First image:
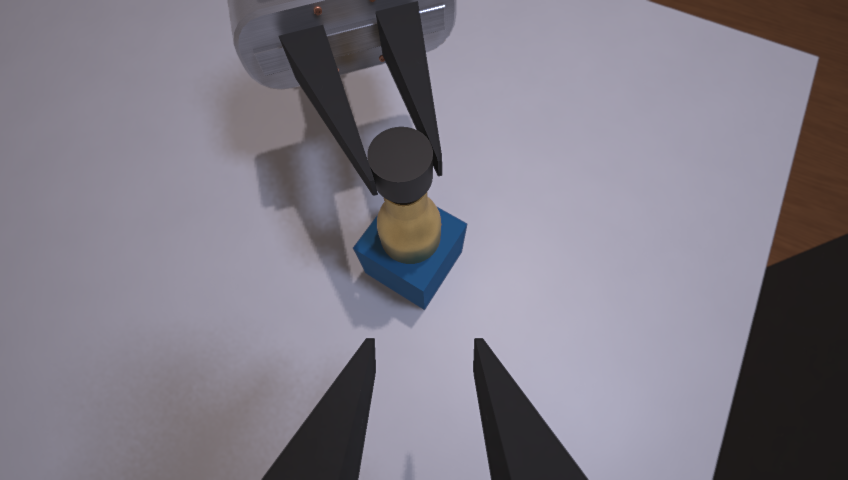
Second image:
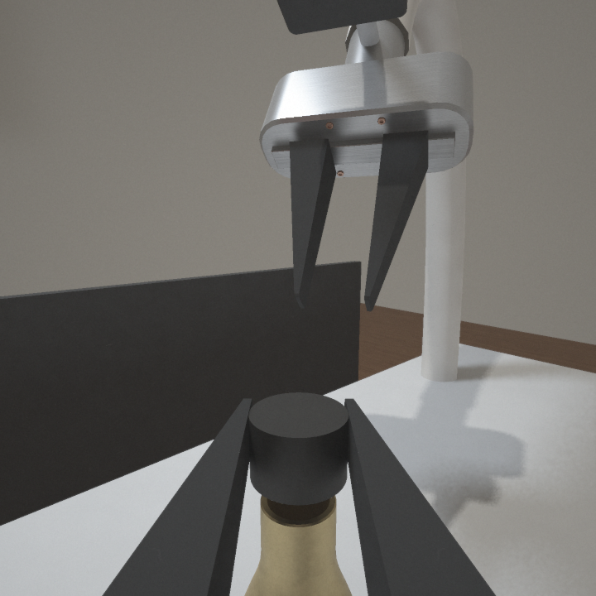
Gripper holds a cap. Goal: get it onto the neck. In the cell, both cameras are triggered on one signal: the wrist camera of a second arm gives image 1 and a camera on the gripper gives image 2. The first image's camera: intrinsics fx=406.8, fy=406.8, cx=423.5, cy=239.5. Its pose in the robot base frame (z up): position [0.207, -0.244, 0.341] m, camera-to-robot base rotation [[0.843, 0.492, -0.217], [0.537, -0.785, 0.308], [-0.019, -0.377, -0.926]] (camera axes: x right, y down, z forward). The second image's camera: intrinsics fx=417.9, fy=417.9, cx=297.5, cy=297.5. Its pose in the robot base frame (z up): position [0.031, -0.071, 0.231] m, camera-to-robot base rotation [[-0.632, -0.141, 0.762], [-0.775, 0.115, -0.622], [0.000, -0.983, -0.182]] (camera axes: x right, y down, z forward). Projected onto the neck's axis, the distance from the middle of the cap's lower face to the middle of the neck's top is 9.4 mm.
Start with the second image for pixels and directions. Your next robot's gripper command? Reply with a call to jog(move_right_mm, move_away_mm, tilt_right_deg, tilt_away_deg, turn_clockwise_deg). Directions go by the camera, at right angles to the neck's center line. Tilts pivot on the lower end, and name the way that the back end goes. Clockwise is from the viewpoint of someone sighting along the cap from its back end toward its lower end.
jog(0.0, 0.0, 0, 0, 0)
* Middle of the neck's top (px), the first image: [404, 185]
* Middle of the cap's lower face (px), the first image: [403, 176]
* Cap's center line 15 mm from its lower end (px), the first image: [401, 161]
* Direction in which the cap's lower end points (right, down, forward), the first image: [0.02, 0.38, 0.93]
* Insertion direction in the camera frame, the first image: [0.02, 0.38, 0.93]
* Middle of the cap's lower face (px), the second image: [298, 473]
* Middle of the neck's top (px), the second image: [298, 498]
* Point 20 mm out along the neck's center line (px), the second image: [298, 445]
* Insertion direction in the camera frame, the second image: [0.00, 0.98, 0.18]
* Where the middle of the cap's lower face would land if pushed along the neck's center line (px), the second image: [298, 498]
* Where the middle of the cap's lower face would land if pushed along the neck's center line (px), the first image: [404, 185]
